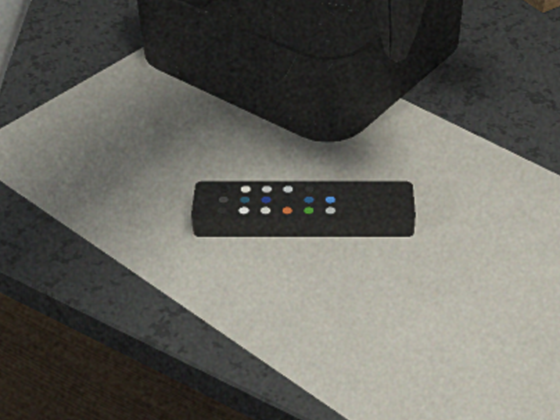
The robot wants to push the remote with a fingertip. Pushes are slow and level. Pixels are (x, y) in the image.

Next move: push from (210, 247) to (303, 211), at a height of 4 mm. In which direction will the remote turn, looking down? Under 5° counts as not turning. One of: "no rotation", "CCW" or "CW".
CW
